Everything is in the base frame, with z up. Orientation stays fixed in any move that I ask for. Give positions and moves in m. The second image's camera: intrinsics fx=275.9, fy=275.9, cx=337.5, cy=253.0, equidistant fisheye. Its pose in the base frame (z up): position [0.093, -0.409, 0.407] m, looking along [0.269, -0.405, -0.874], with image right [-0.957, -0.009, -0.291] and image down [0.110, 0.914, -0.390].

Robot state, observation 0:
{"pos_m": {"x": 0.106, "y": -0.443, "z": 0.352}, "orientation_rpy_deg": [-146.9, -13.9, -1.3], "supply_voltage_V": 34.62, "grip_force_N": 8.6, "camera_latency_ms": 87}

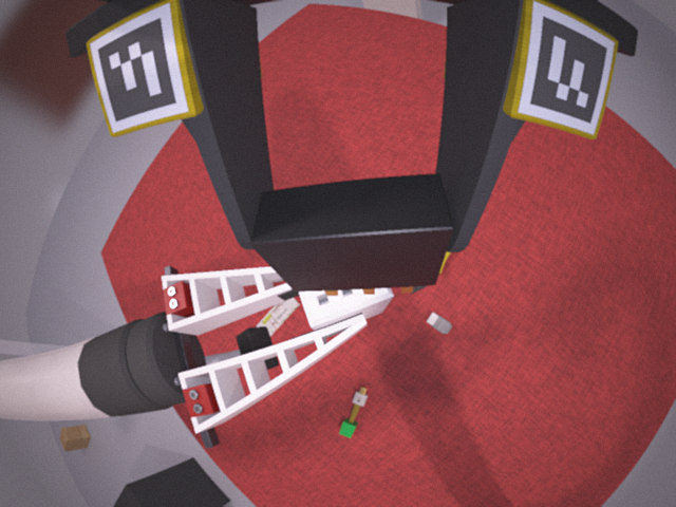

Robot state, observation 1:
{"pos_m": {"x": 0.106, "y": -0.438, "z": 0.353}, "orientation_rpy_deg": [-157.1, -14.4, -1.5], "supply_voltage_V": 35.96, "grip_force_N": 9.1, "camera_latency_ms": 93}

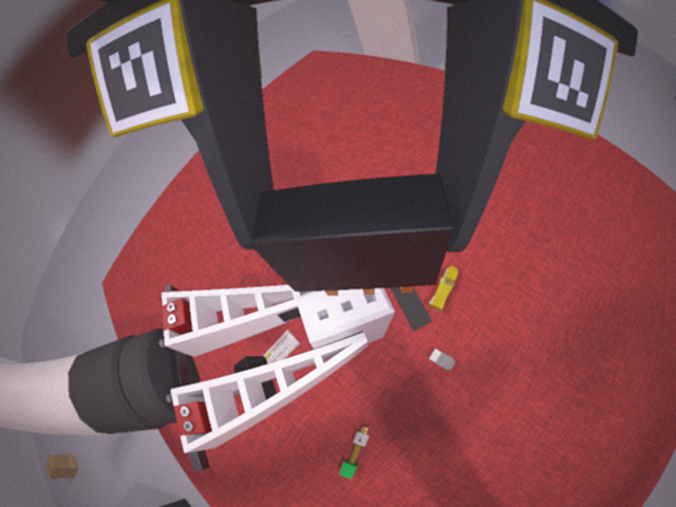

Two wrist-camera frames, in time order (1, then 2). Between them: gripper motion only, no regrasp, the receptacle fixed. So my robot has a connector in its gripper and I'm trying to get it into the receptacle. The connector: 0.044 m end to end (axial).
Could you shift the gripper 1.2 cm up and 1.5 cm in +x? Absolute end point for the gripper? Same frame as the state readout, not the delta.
{"x": 0.121, "y": -0.438, "z": 0.365}

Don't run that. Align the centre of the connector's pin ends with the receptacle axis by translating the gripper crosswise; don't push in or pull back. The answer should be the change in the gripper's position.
{"x": 0.008, "y": -0.010, "z": 0.001}
